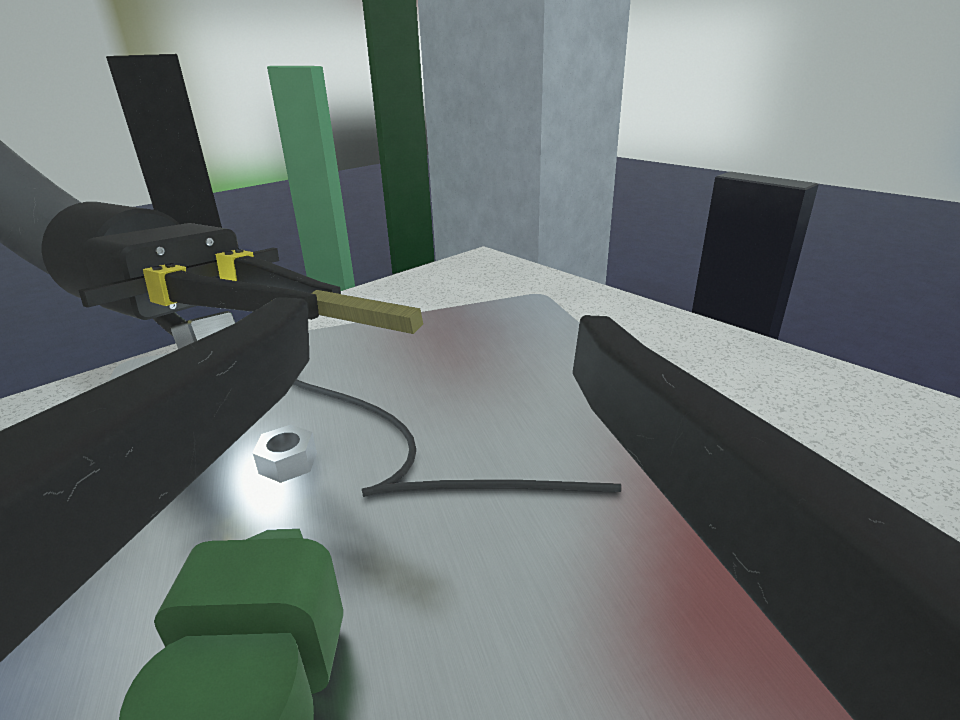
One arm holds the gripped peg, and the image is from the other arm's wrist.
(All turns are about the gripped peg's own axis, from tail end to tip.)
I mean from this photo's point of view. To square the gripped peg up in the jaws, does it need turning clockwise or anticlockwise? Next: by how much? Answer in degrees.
clockwise, 14°

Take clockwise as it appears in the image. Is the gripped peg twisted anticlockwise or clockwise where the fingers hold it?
anticlockwise
